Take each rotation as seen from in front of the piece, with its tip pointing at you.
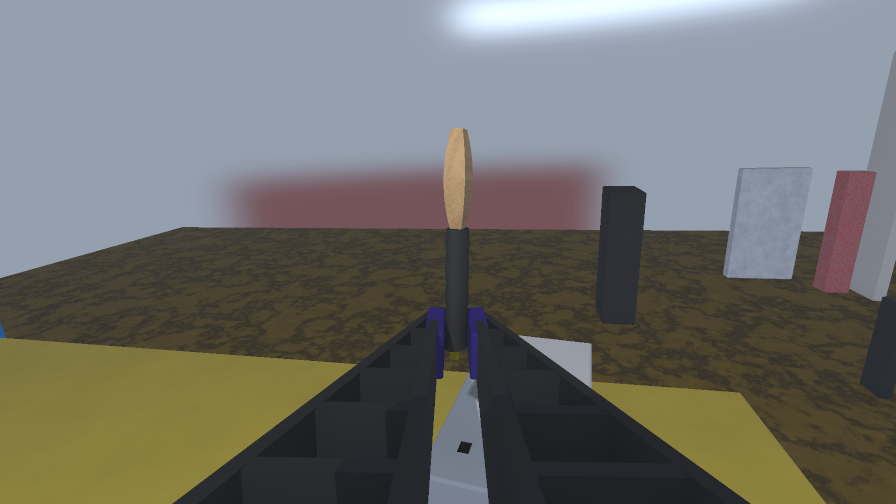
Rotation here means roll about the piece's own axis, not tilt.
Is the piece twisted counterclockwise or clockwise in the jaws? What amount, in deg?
Counterclockwise, 17 degrees

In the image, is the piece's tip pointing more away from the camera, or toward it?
Away

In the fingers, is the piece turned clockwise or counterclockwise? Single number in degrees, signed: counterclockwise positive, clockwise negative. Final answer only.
17
